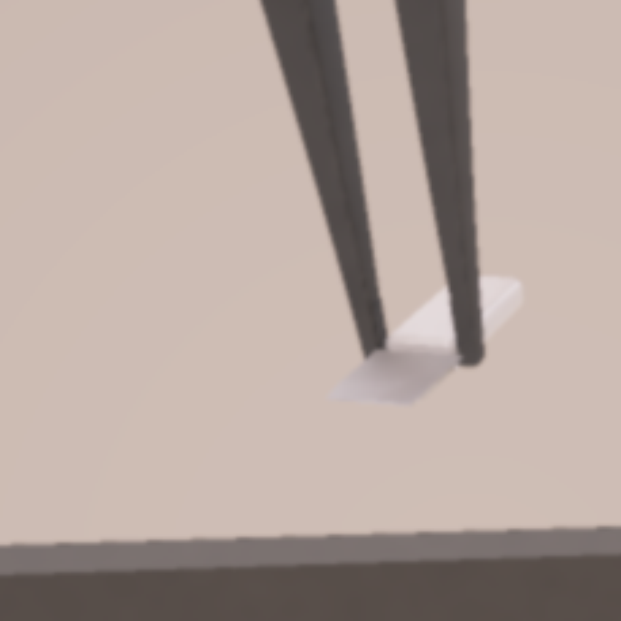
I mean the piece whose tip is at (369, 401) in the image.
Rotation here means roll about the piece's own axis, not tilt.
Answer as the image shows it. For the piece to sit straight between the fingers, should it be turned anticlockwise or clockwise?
anticlockwise
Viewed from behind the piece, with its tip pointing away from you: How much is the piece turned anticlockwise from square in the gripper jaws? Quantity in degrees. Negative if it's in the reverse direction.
6
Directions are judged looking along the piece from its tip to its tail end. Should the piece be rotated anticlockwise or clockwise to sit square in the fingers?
anticlockwise
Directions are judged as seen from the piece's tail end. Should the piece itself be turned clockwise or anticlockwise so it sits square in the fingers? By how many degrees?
6 degrees clockwise
